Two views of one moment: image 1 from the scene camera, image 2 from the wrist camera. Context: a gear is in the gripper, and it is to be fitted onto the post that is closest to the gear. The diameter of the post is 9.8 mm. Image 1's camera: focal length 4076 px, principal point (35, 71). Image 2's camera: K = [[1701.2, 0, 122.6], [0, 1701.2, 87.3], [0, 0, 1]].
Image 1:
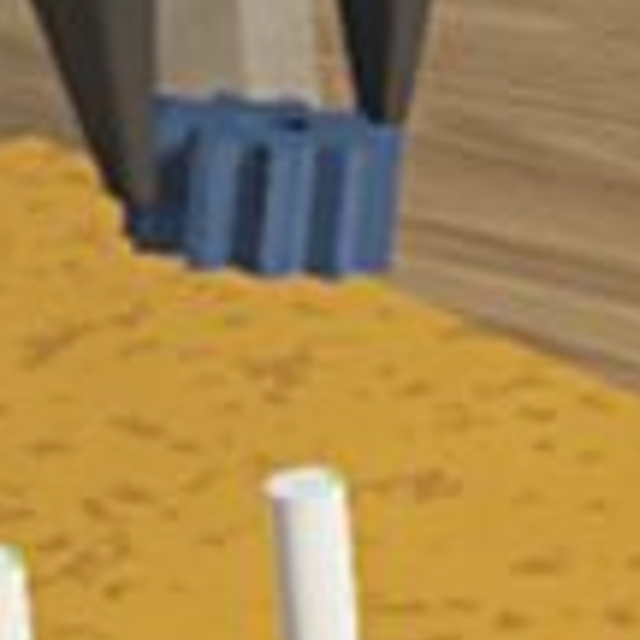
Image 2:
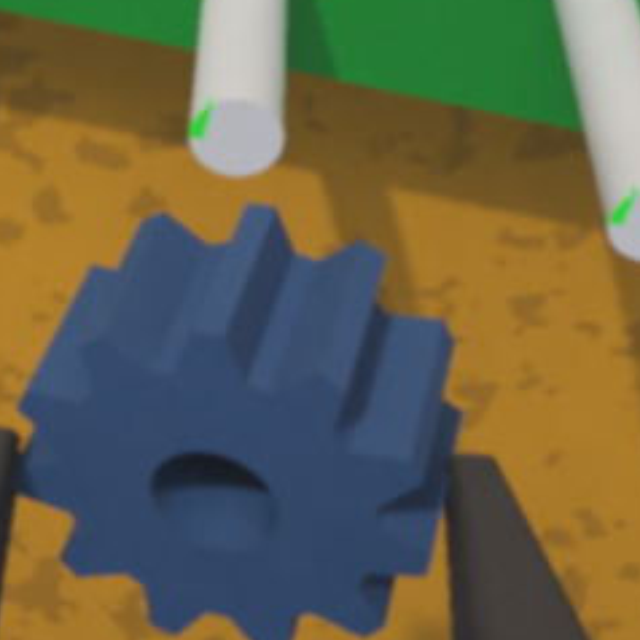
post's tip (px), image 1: (305, 483)
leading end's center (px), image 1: (256, 249)
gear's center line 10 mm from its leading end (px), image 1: (264, 173)
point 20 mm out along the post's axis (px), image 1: (292, 340)
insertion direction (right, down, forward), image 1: [0.10, 0.95, 0.29]
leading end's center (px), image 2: (263, 365)
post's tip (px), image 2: (236, 138)
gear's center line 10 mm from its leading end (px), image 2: (234, 443)
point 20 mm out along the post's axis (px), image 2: (228, 259)
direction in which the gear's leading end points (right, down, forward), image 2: [0.30, -0.52, 0.80]
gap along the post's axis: 33.4 mm
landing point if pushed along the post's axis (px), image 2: (270, 146)
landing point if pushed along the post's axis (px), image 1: (278, 490)
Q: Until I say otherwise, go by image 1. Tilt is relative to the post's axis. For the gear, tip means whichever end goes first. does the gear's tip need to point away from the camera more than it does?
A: yes
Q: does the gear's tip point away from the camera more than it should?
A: no
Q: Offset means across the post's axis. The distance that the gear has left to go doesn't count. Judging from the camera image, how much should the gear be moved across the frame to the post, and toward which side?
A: 3.5 mm toward the right
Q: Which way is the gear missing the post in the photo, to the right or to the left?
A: It's missing it to the left.
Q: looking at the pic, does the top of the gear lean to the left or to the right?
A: right
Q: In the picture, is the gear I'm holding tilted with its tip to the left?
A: Yes
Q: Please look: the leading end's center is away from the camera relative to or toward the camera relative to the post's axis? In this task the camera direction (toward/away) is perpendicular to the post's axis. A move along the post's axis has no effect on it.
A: toward
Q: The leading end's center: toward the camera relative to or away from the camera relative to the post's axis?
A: toward
